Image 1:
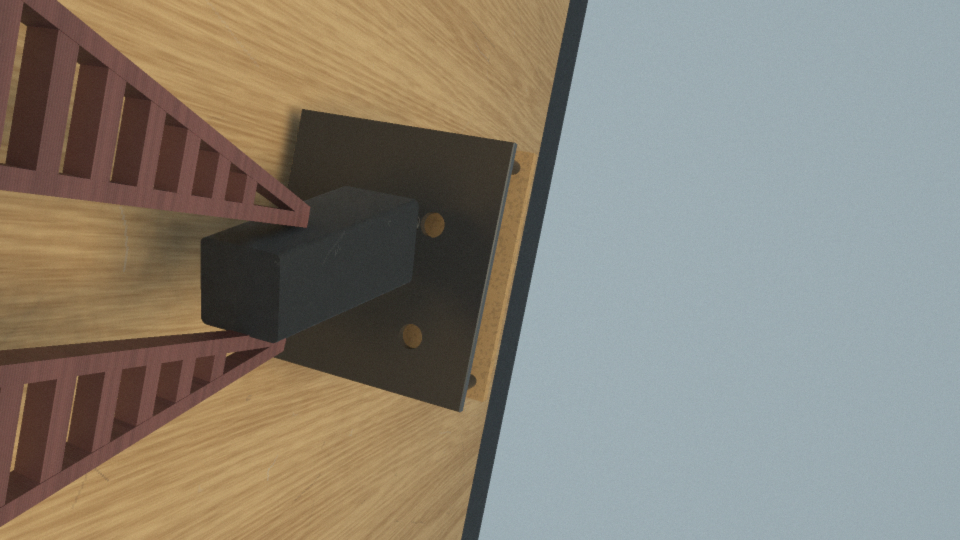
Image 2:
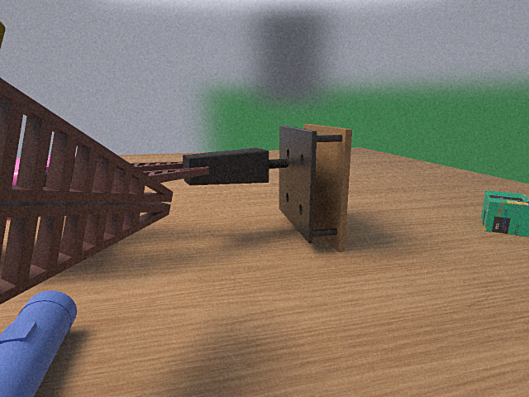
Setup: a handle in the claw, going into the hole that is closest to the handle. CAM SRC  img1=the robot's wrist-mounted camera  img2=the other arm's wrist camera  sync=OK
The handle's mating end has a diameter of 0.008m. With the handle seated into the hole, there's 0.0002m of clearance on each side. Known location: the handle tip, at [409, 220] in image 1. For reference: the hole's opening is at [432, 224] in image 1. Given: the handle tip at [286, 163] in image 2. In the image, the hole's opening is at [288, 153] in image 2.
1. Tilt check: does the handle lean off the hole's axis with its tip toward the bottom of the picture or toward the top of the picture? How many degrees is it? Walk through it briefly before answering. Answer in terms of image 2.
Tip at [286, 163]
50 mm back along its center line: [231, 166]
If it were straight, that would be at [227, 165]
The difference has a component of 1.6 px toward the bottom of the picture
At about 1.25 px/mm, that's 1.6 / 1.25 = 1.3 mm
Its tail end leans asin(1.3 / 50) = 1° that way, so its tip points toward the top of the picture
Answer: Up, 1°
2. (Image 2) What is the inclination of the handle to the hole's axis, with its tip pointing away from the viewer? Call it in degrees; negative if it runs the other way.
14
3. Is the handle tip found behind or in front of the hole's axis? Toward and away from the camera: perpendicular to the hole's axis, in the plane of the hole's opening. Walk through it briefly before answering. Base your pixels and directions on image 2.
Image 2: tip at [286, 163], hole at [288, 153]
Image 1: tip at [409, 220], hole at [432, 224]
Let g be the gap along the axis, d the offset away from image 2's camera, and s the offset downward in image 2
s ≈ 7.7 mm
In image 2 it looks 1.2 mm out along the axis: 0.96 g + 0.27 d = 1.2
In image 1 it looks 0.1 mm across the axis (down is positive): -0.99 d + 0.13 s = 0.1
Solving: g = 1.0 mm, d = 0.9 mm
Answer: Behind
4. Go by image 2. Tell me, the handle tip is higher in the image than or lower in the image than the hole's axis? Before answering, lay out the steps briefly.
Tip at [286, 163], hole at [288, 153]
Gap along the axis ≈ 1.1 mm
Pushed straight in, it lands at [288, 162]
Its miss has a component of 9.2 px toward the bottom of the picture
Scale that way ≈ 1.19 px/mm
Offset = 9.2 / 1.19 = 7.7 mm
Answer: Lower
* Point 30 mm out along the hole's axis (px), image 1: [393, 217]
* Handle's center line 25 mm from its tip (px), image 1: [373, 235]
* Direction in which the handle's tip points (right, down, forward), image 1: [0.33, -0.24, 0.91]
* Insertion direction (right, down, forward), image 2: [0.98, -0.05, 0.19]
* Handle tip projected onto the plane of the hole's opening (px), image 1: [411, 221]
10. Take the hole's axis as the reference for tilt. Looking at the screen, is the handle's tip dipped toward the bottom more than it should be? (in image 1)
No
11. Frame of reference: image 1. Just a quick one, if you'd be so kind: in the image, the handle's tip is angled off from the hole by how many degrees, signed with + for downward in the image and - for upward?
-14°
